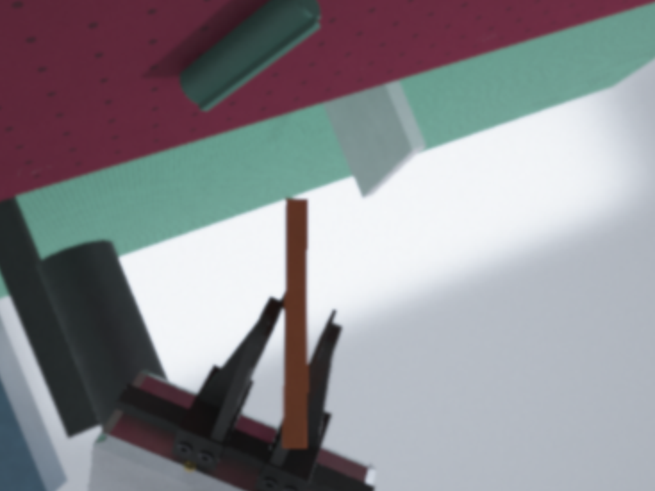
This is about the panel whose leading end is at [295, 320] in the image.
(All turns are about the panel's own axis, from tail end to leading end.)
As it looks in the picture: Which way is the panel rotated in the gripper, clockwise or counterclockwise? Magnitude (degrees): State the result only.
counterclockwise, 23 degrees

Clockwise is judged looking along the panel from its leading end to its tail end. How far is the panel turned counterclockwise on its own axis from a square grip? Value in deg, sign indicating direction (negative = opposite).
+23

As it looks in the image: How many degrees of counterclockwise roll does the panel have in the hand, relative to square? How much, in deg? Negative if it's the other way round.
+23
